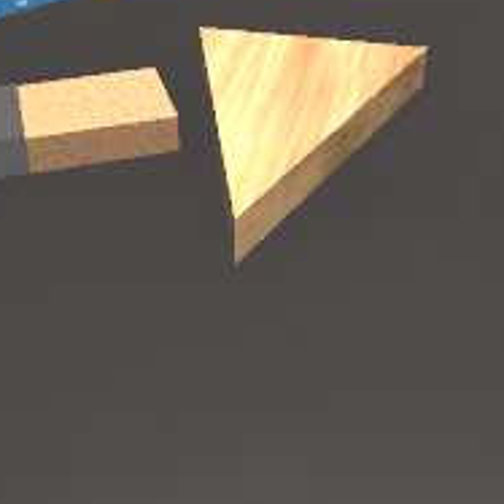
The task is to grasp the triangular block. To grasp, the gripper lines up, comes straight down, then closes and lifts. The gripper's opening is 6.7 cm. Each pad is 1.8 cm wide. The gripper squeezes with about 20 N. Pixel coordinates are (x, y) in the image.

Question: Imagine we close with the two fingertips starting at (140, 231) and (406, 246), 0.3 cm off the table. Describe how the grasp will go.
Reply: It's held firmly, and lifts cleanly.
